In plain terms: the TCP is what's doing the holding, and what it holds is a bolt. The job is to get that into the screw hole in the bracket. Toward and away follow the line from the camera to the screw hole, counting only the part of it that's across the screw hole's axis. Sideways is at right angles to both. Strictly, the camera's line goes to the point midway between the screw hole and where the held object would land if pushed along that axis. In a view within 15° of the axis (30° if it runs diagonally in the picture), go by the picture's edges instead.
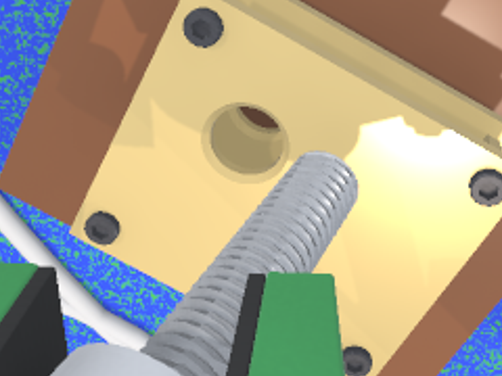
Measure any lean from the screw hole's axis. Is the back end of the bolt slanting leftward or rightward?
It slants leftward.

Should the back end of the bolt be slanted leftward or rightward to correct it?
It should be slanted rightward.

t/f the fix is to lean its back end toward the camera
true

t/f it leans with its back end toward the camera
false

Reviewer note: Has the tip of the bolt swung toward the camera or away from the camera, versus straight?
The tip has swung 13° toward the camera.

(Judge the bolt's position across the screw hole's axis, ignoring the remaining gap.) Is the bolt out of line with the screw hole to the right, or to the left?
right

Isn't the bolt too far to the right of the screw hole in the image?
Yes

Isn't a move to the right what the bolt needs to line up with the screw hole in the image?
No
